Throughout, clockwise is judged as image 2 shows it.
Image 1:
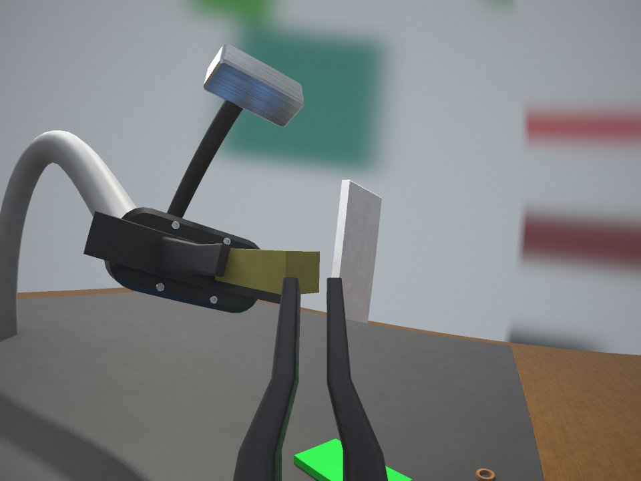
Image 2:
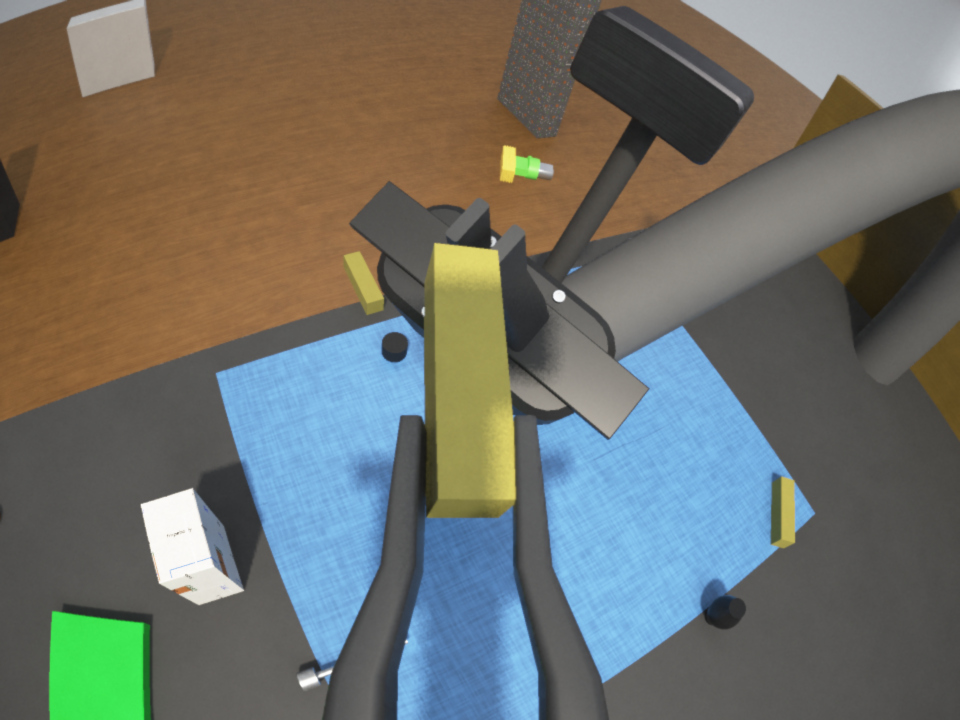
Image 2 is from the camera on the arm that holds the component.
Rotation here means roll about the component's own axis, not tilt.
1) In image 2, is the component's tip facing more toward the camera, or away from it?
away
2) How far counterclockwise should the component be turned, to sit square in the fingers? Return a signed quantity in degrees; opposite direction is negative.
+14
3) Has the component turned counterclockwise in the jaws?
no
